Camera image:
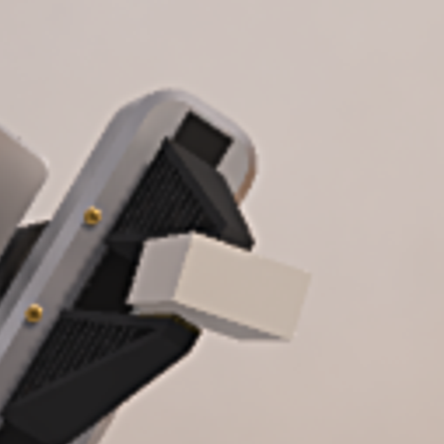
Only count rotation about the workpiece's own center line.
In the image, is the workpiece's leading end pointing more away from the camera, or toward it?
Toward
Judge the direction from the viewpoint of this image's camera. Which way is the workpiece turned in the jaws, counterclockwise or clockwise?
Counterclockwise
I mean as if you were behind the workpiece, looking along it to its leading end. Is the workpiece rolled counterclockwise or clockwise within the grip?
Clockwise
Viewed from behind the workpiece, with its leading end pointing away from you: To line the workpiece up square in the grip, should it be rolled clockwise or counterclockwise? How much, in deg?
Counterclockwise, 14°
